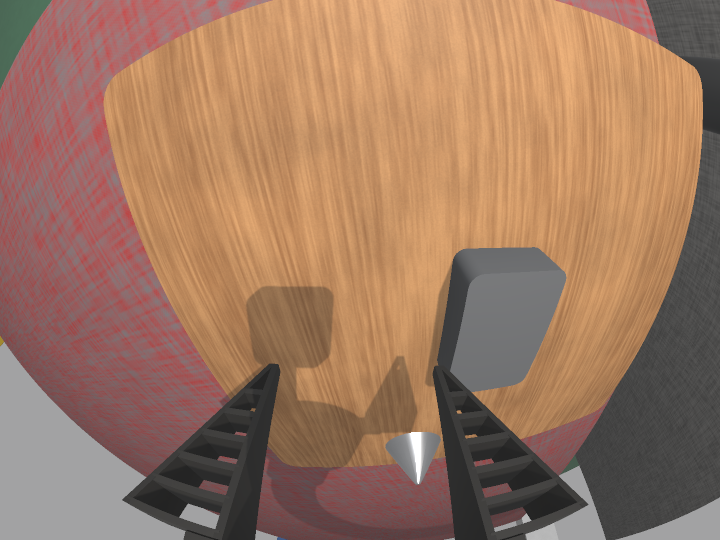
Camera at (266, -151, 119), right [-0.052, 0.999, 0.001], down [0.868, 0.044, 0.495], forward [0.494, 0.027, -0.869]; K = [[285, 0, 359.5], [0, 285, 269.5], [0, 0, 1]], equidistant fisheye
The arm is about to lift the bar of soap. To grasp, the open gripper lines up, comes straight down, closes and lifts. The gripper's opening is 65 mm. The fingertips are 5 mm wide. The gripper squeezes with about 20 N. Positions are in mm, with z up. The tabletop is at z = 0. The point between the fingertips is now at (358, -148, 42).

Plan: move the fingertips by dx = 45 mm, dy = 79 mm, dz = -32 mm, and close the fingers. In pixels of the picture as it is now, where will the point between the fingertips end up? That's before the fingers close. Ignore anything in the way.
(477, 376)

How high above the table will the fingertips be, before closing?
10 mm

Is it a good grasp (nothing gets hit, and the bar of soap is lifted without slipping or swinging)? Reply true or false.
false

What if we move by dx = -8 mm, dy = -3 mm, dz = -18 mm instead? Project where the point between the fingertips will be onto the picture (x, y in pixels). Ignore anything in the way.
(350, 328)
